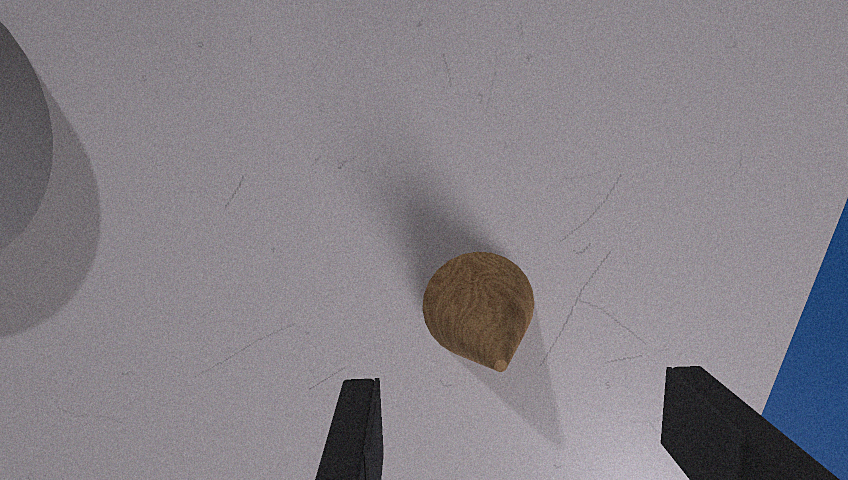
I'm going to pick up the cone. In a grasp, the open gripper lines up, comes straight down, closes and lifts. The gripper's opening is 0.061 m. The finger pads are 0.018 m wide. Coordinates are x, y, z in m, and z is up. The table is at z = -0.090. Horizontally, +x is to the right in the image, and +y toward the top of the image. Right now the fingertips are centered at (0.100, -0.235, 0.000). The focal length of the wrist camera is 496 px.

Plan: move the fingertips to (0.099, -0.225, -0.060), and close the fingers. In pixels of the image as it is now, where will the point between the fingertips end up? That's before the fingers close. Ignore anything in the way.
(481, 282)

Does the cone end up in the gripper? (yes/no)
no

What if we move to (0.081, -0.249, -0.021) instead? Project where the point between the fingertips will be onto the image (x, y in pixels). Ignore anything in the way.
(430, 416)
